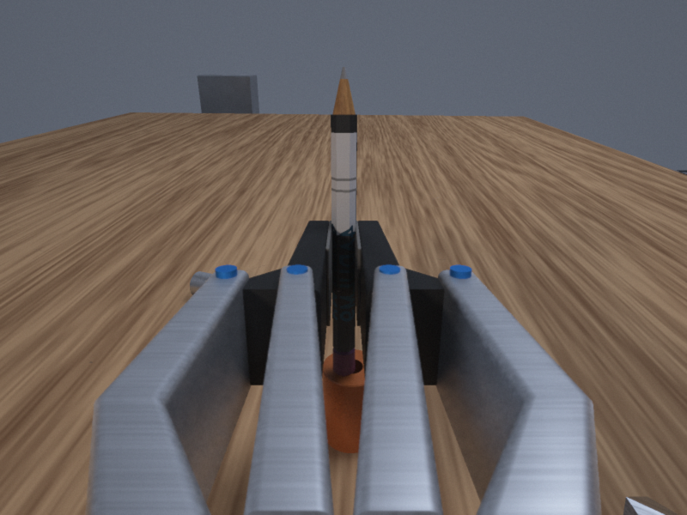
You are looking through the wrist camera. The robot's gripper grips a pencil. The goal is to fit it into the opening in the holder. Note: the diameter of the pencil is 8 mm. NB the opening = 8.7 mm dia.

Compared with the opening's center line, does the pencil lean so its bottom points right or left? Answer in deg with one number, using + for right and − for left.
0
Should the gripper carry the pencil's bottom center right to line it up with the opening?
yes
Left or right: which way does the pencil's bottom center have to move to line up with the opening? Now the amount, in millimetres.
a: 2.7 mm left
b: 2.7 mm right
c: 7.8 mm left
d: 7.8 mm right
b
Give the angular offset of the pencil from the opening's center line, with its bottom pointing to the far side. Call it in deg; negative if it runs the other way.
-6
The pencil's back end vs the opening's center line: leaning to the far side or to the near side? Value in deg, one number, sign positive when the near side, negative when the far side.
-6
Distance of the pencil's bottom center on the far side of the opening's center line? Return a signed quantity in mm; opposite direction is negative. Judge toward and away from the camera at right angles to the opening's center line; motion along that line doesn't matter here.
-3.6
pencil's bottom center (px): [343, 371]
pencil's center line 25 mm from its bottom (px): [343, 309]
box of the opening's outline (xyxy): [339, 358, 363, 373]
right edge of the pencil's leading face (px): [352, 371]
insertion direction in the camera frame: [-0.01, 0.91, 0.42]
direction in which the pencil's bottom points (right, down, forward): [0.00, 0.95, 0.32]
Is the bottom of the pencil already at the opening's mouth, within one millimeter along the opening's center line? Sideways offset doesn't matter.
yes
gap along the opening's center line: 0.5 mm
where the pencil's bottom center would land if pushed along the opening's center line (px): [343, 372]
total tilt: 6 degrees
